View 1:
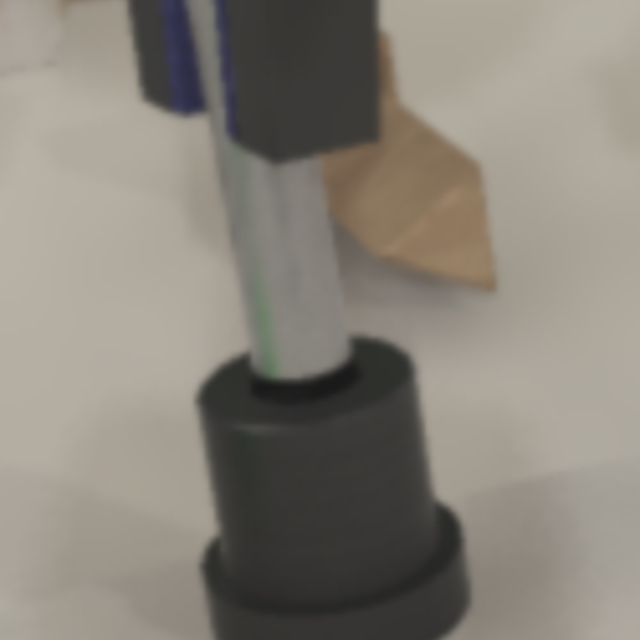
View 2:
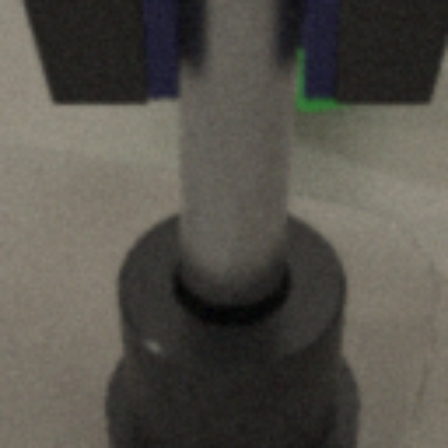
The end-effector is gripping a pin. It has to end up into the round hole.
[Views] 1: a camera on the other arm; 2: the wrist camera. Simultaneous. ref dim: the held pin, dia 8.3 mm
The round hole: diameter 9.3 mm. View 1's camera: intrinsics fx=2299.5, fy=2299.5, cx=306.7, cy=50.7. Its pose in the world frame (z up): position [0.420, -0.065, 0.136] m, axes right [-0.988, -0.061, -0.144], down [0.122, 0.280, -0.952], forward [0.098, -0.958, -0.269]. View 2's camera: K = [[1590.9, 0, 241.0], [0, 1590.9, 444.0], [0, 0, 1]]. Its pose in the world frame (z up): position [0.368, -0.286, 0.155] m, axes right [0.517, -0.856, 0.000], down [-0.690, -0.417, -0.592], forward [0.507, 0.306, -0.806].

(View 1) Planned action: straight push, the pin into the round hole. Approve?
Yes. It's lined up and straight, so guide it straight in.
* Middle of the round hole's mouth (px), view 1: [304, 377]
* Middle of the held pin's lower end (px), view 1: [301, 358]
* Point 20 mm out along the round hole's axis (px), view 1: [269, 152]
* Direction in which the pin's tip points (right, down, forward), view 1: [0.16, 0.96, 0.24]
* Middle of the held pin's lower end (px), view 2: [231, 266]
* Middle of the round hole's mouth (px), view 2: [231, 281]
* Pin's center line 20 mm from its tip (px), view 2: [238, 70]
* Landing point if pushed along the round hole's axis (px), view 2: [231, 281]
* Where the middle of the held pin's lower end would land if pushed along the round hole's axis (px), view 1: [304, 378]
